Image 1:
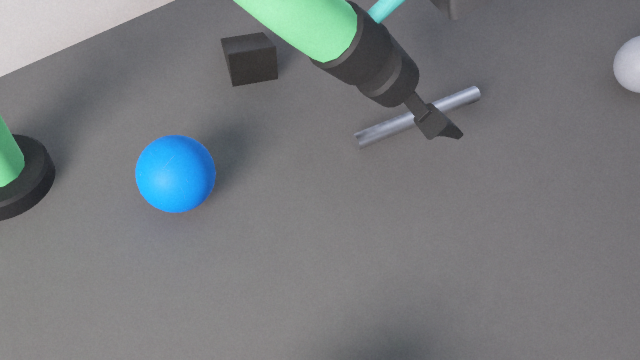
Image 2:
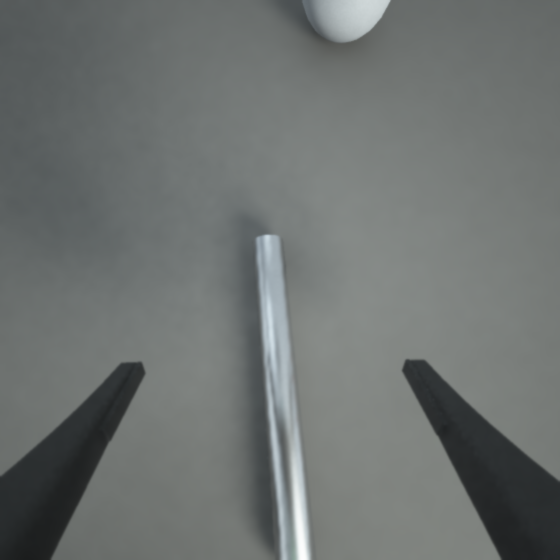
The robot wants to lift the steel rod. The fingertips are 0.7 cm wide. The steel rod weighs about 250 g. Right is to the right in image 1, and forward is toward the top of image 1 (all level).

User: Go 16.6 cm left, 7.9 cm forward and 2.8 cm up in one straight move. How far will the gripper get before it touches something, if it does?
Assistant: All the way
